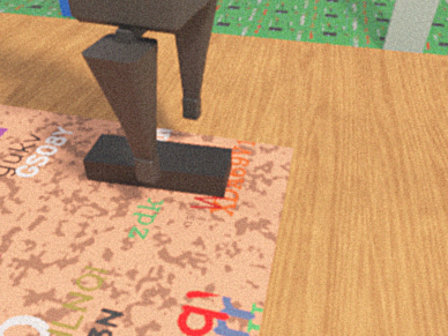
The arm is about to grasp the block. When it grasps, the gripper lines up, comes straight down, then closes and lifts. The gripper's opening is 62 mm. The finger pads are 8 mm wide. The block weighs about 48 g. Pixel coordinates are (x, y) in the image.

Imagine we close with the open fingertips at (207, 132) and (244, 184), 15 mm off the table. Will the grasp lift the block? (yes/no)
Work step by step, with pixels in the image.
Way in: clear.
The fingers overlap it by 2 mm from their tips.
They meet a corner or a slope.
That's too steep for friction to hold.
Answer: no
